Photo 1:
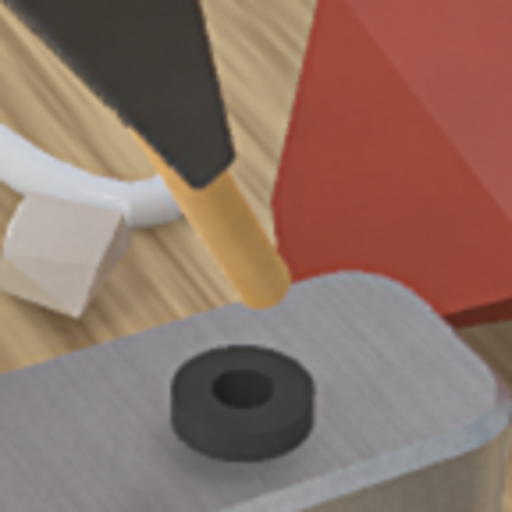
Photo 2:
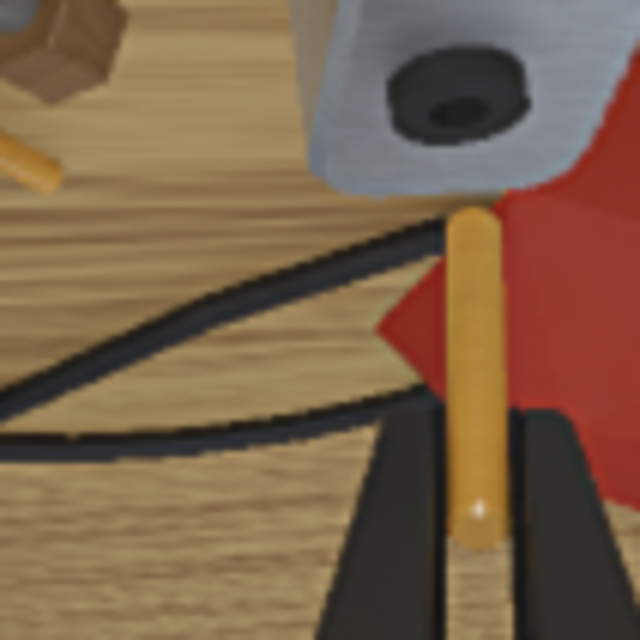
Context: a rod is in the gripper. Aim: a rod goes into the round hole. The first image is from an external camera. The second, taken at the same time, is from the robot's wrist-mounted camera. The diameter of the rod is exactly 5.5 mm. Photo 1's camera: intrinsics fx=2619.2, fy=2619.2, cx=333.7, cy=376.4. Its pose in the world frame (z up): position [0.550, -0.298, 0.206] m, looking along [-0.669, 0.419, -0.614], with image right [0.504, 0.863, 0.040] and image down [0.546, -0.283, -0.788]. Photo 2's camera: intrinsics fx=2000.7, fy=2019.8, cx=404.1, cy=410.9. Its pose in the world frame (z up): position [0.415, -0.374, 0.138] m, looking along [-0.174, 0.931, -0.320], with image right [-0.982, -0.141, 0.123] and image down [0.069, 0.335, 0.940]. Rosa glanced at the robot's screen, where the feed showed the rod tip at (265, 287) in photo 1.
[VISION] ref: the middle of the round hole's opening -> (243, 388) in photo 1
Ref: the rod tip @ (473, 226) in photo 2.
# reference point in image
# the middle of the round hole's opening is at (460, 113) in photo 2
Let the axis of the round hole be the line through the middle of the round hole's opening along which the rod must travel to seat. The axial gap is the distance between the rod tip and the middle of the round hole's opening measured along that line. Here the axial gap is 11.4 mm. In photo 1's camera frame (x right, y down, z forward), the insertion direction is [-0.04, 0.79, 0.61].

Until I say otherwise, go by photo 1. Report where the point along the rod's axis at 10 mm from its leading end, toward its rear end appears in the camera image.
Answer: (233, 236)
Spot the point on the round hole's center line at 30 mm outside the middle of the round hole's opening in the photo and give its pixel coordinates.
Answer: (249, 131)
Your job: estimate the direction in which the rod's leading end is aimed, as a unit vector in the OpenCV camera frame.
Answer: [0.27, 0.45, 0.85]
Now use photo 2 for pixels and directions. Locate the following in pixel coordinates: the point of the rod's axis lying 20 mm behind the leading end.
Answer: (475, 358)
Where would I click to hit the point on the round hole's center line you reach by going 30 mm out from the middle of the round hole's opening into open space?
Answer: (501, 395)
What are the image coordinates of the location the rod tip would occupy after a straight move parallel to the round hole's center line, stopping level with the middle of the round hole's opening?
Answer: (458, 124)
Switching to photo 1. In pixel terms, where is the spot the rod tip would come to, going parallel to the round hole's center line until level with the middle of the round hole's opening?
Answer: (262, 380)
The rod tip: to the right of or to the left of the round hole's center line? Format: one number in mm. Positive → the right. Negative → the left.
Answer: 1.9
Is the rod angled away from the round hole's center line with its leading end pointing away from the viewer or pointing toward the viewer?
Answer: Away
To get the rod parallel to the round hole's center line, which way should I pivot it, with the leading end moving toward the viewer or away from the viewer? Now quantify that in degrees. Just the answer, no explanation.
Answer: 25 degrees toward
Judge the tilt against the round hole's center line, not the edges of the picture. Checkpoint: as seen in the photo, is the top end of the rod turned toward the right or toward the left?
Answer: left
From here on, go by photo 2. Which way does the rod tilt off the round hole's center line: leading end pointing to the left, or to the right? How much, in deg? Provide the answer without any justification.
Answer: 4 degrees right
